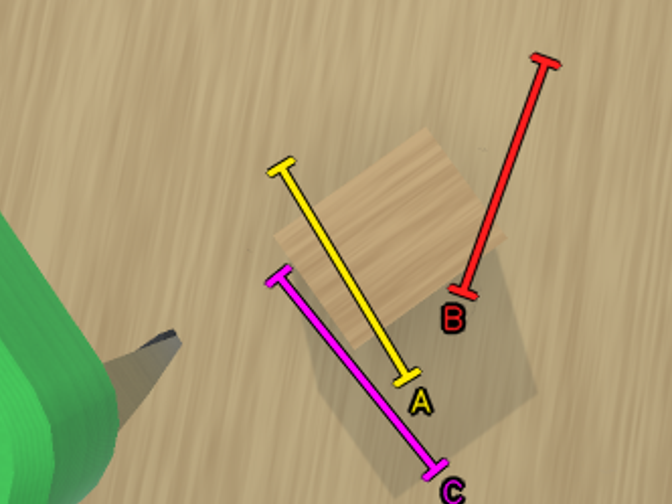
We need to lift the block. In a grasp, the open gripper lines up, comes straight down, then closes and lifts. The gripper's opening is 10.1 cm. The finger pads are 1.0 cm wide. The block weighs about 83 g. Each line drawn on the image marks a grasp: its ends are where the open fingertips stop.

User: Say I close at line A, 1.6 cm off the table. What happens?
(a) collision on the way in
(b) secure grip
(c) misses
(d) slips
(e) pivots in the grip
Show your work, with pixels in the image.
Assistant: Open fingertips: (281, 166) and (407, 377)
Way in: clear.
The fingers overlap it by 1.9 cm from their tips.
Width at the pads: 5.4 cm
Once gripped, the pads press on it about 5° from head-on.
Weight: about 83 g
Center of mass: (389, 238), 2.4 cm horizontally from the middle of where it's gripped
The pads can hold that.
Answer: b
